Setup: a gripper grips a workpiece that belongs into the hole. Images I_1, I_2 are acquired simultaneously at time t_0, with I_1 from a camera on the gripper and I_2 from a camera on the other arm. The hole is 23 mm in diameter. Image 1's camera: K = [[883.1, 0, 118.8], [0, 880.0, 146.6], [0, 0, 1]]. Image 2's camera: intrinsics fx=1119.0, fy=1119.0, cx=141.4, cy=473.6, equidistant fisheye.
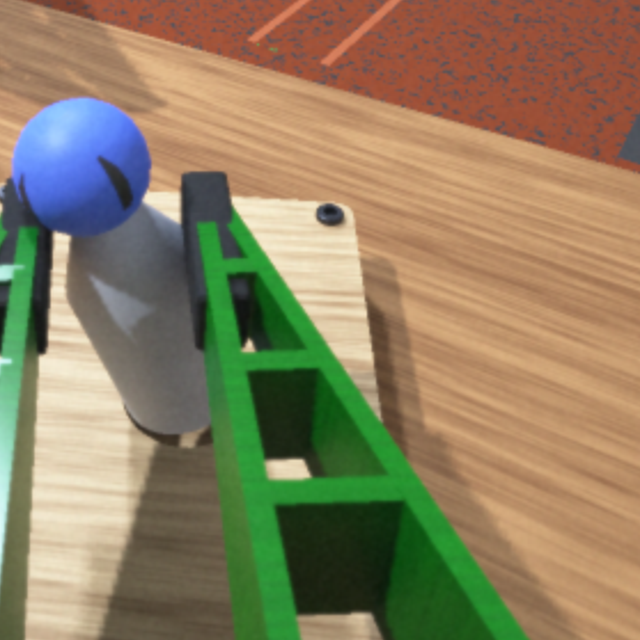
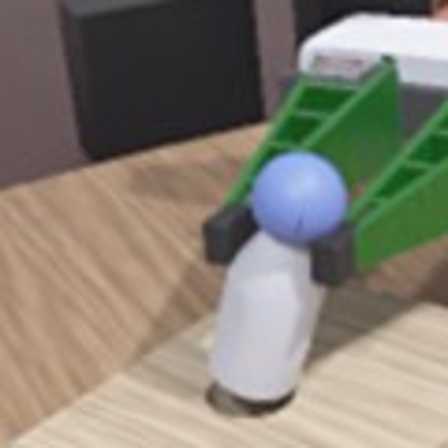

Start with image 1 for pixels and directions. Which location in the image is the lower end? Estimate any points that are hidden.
(185, 381)
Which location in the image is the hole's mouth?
(184, 394)
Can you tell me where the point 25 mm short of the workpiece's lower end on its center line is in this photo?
(139, 285)
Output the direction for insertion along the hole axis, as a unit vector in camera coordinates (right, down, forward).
[0.02, 0.81, 0.58]
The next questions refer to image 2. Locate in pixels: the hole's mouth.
(250, 392)
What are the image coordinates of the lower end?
(253, 368)
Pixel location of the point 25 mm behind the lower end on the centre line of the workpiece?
(274, 290)
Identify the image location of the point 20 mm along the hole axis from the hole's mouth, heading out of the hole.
(244, 322)
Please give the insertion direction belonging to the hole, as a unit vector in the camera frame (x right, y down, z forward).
[0.13, 0.80, 0.59]
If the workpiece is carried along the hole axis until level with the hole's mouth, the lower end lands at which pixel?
(254, 388)
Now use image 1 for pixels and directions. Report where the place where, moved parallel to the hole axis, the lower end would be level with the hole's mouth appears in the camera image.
(184, 402)
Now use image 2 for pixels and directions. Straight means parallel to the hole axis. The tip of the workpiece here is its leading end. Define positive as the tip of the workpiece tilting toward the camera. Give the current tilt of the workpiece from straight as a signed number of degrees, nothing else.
-11
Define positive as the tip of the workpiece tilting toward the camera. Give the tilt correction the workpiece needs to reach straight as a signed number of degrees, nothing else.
11
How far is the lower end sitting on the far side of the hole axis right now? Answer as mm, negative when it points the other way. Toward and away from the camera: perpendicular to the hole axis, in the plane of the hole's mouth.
1.6
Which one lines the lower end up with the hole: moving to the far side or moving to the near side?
Near side
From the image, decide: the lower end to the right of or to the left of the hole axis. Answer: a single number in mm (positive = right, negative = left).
1.1
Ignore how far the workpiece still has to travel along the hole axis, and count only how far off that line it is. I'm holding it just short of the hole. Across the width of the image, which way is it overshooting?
To the right.
